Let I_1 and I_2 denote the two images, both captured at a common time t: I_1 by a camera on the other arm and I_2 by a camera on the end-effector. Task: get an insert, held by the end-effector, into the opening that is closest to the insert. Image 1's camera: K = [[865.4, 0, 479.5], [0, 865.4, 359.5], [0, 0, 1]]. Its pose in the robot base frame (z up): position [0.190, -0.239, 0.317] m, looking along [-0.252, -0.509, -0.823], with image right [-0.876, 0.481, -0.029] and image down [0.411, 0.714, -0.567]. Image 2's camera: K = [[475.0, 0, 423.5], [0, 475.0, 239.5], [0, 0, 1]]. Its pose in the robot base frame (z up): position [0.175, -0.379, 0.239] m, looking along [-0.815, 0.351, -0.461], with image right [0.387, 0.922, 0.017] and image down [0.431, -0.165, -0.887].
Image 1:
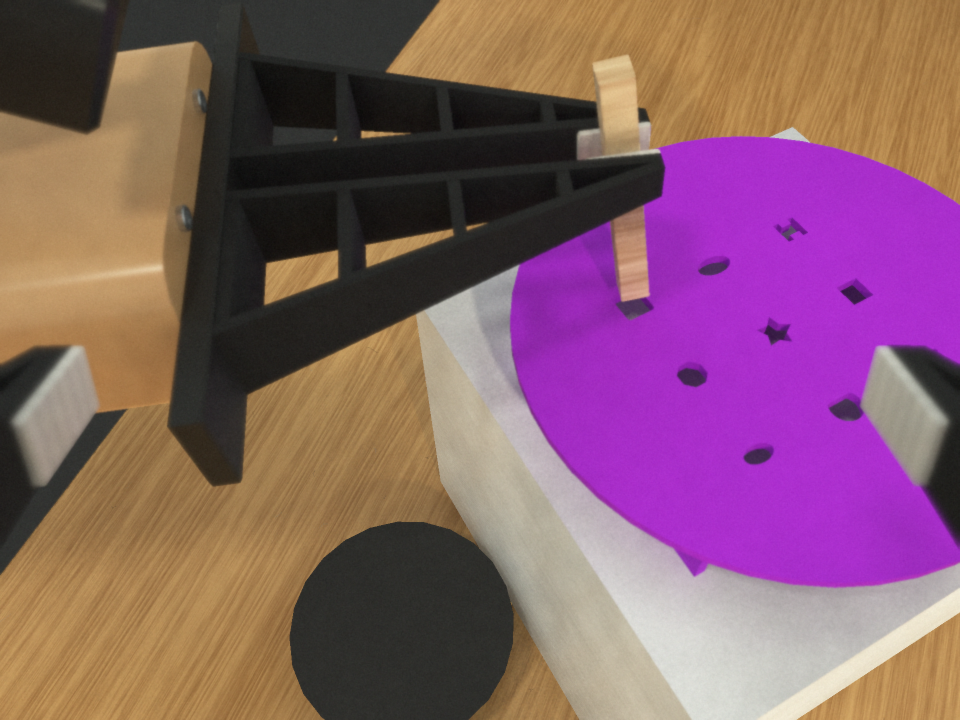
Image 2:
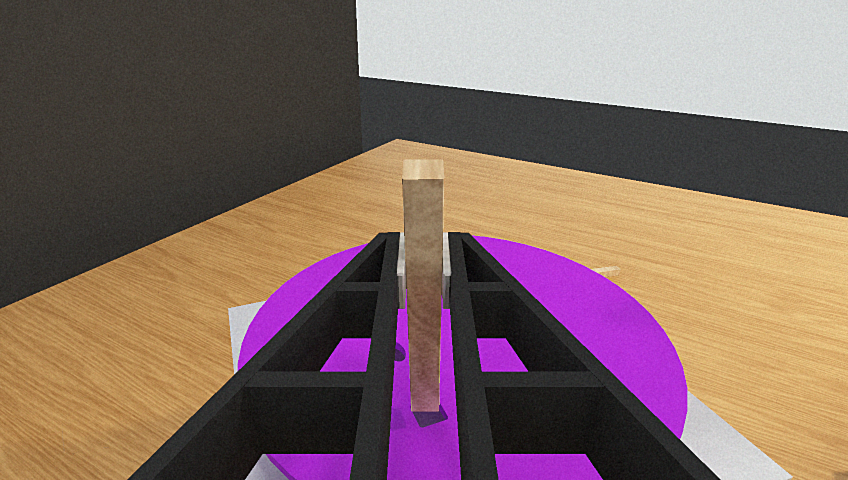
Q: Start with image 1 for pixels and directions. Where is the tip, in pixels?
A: x=632, y=288

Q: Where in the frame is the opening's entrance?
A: x=633, y=303

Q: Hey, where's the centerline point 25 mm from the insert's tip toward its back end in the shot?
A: x=626, y=219

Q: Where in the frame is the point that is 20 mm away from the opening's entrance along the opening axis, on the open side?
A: x=643, y=251

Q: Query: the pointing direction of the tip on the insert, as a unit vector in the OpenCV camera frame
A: [0.20, 0.56, 0.80]

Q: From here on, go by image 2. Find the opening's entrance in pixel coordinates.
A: x=428, y=412

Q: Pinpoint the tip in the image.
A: x=425, y=399

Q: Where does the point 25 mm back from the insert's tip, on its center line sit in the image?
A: x=424, y=332

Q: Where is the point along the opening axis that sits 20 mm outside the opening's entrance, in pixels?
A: x=430, y=352

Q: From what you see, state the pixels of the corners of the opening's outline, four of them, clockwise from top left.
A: x=408, y=405, x=436, y=397, x=449, y=418, x=420, y=428

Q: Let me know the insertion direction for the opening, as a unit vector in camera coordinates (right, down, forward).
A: [-0.02, 0.89, 0.46]

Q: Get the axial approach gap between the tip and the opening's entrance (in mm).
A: 5.0

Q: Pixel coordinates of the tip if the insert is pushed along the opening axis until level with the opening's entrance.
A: x=424, y=413

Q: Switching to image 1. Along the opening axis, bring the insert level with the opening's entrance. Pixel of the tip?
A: x=630, y=300

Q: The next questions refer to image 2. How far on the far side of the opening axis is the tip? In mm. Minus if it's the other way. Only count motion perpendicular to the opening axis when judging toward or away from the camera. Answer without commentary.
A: -0.5

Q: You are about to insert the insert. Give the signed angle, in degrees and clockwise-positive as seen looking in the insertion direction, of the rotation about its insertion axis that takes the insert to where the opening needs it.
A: -23°

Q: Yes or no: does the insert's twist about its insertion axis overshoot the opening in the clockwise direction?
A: Yes

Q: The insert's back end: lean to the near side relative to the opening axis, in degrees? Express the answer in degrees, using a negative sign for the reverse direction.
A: +10

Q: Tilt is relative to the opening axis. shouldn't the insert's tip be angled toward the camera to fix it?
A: yes

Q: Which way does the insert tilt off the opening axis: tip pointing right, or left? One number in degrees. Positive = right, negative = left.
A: +1
